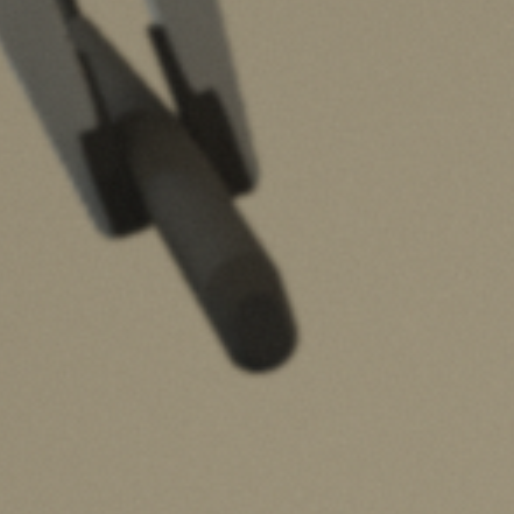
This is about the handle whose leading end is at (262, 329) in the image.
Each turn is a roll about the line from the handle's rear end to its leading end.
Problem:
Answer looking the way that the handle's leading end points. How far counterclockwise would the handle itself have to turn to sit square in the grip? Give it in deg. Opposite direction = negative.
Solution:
0

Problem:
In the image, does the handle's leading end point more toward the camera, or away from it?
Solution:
toward
